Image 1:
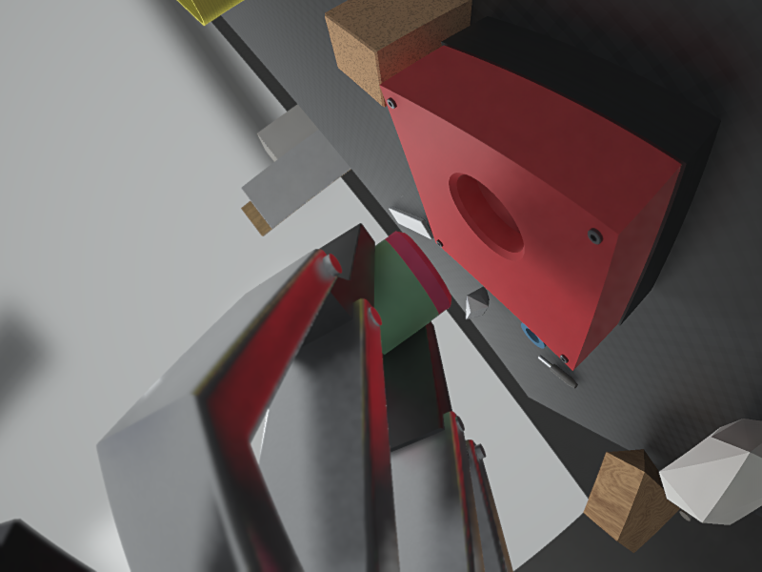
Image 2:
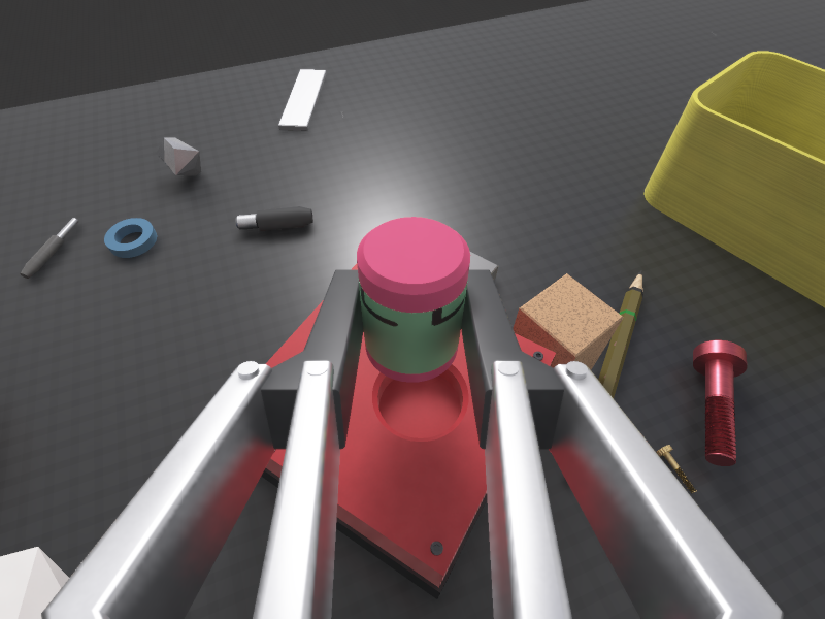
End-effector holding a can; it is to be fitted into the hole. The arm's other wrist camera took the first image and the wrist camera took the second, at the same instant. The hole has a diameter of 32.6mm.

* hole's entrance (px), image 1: (485, 217)
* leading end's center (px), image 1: (427, 265)
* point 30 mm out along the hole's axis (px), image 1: (417, 273)
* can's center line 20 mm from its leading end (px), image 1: (379, 300)
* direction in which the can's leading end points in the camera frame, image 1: [0.81, -0.58, 0.01]
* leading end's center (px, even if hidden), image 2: (411, 346)
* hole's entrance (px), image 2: (420, 394)
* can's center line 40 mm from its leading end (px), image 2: (413, 261)
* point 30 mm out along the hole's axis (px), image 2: (421, 354)
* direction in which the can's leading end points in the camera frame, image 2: [-0.01, 0.66, 0.75]
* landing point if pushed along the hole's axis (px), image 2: (411, 379)
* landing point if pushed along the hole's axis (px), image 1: (479, 222)
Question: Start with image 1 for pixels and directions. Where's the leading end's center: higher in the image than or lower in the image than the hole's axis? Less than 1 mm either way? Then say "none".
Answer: none
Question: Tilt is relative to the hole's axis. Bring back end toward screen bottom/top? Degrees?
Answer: Toward screen bottom, 3.2°
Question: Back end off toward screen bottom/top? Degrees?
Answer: Toward screen top, 3.2°
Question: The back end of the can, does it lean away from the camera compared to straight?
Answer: Yes
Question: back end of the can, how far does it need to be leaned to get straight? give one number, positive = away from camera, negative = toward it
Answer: -4.5°
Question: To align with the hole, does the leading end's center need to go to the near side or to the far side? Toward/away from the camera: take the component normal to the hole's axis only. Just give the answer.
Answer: near side
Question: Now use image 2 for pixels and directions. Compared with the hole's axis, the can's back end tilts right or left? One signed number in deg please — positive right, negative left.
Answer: 0.7
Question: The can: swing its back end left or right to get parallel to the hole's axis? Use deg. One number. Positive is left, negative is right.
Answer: 0.7
